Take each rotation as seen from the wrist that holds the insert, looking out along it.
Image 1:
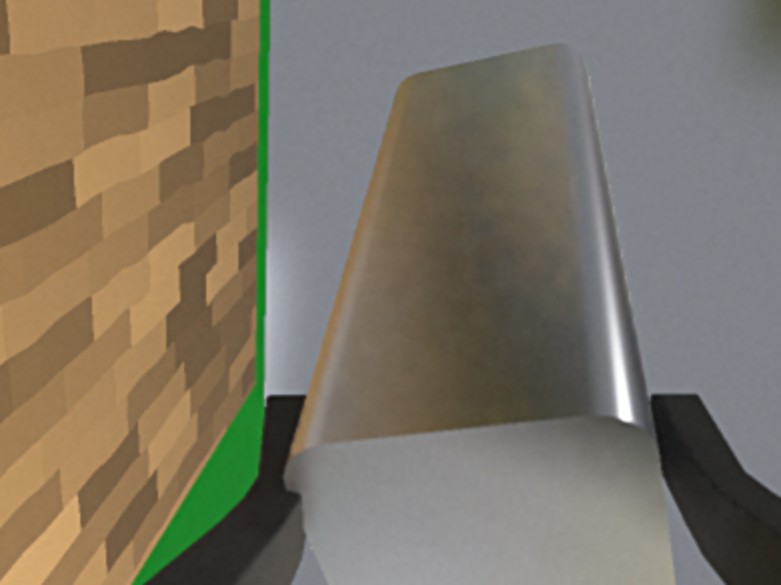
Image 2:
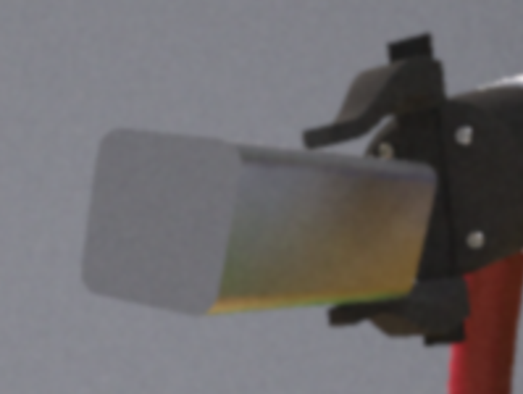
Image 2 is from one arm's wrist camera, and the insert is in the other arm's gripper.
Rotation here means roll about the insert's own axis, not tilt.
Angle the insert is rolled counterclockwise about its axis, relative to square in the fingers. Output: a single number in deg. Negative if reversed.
17
